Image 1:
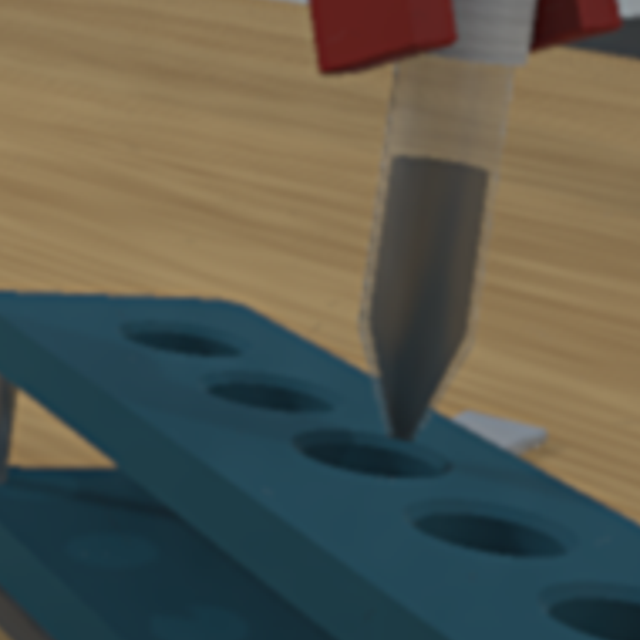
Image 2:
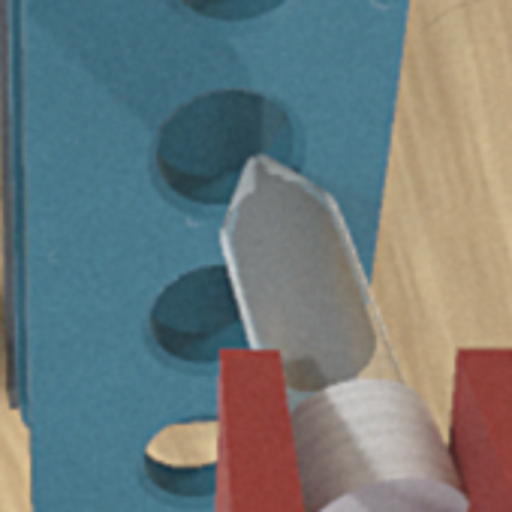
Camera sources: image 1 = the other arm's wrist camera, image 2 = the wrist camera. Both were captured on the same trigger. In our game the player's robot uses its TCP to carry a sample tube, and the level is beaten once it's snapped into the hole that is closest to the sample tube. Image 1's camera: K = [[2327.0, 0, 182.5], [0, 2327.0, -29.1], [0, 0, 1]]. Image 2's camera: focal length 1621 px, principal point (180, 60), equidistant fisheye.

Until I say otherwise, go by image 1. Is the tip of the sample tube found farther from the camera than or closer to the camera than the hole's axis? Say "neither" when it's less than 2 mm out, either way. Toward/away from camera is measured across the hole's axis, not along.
neither
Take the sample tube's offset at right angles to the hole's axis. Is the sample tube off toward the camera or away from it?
away
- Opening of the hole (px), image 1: (371, 453)
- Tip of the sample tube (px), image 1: (401, 436)
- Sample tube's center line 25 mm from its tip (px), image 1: (431, 225)
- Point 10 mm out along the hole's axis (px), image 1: (383, 369)
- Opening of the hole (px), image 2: (227, 155)
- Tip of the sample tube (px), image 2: (259, 166)
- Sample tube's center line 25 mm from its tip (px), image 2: (306, 305)
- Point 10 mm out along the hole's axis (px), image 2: (244, 206)
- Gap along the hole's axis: 2.1 mm
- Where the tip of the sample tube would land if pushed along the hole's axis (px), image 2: (256, 156)
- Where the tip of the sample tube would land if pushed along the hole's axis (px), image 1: (398, 454)
